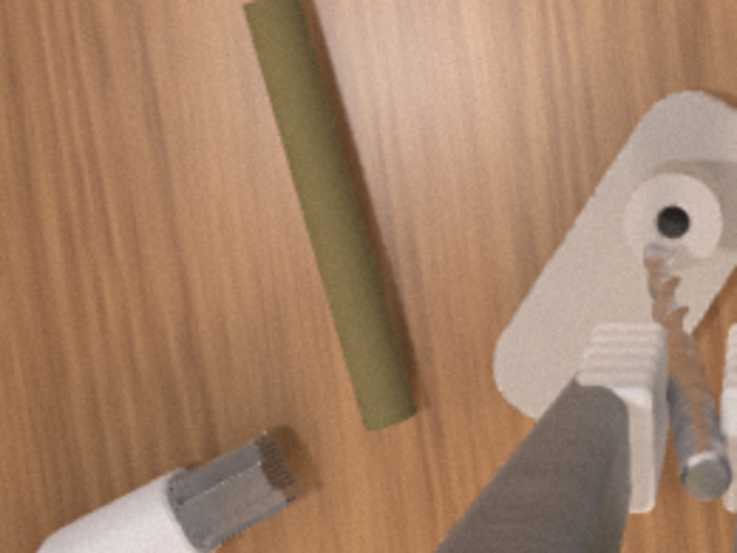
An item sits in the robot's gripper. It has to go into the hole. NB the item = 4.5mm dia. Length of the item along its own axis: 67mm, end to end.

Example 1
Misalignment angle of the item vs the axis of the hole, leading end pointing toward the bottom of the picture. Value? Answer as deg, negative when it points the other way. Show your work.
Leading end at (658, 253)
50 mm back along its center line: (689, 398)
If it were straight, that would be at (629, 338)
The difference has a component of 62.7 px toward the bottom of the picture
At about 10.14 px/mm, that's 62.7 / 10.14 = 6.2 mm
Its rear end leans asin(6.2 / 50) = 7° that way, so its leading end points toward the top of the picture
Answer: -7
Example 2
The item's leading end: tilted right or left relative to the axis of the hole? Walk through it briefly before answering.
Leading end at (658, 253)
50 mm back along its center line: (689, 398)
If it were straight, that would be at (629, 338)
The difference has a component of 59.5 px right
At about 10.25 px/mm, that's 59.5 / 10.25 = 5.8 mm
Its rear end leans asin(5.8 / 50) = 7° that way, so its leading end points left
Answer: left
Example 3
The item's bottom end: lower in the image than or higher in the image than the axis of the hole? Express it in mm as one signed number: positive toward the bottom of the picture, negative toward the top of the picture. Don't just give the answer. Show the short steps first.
Leading end at (658, 253), hole at (673, 222)
Gap along the axis ≈ 0.5 mm
Pushed straight in, it lands at (658, 252)
Its miss has a component of 29.5 px toward the bottom of the picture
Scale that way ≈ 7.15 px/mm
Offset = 29.5 / 7.15 = 4.1 mm
Answer: 4.1
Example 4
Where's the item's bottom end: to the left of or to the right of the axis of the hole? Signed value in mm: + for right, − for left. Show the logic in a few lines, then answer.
Leading end at (658, 253), hole at (673, 222)
Gap along the axis ≈ 0.5 mm
Pushed straight in, it lands at (658, 252)
Its miss has a component of 14.7 px left
Scale that way ≈ 7.2 px/mm
Offset = 14.7 / 7.2 = 2.0 mm
Answer: -2.0
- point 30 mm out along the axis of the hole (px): (661, 260)
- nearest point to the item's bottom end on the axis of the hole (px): (673, 223)
